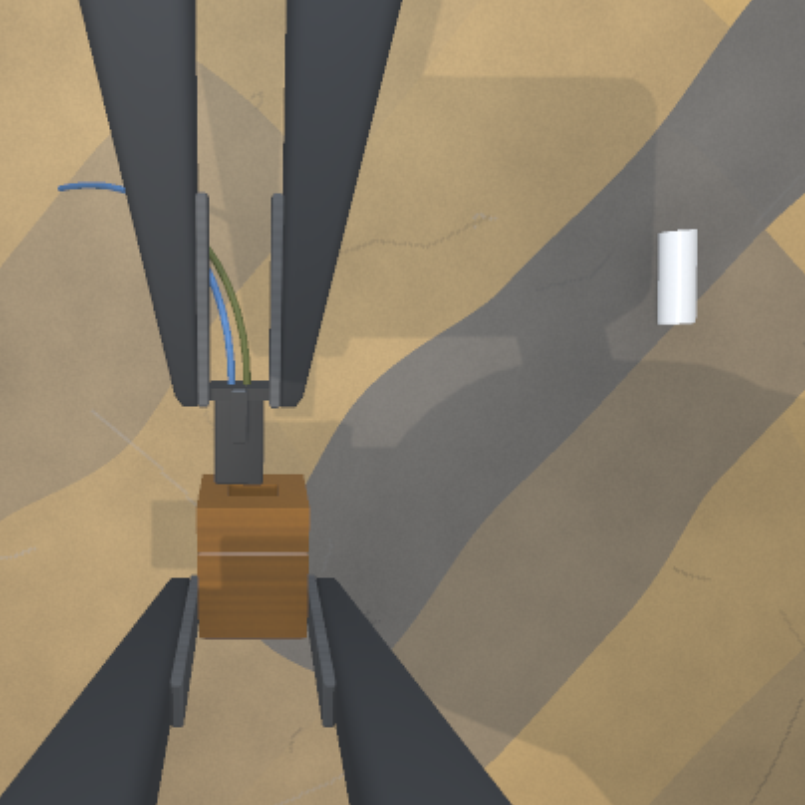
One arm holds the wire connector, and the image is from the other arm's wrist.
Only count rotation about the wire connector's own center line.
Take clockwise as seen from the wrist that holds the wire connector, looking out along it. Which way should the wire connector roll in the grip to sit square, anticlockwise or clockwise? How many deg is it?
0 degrees
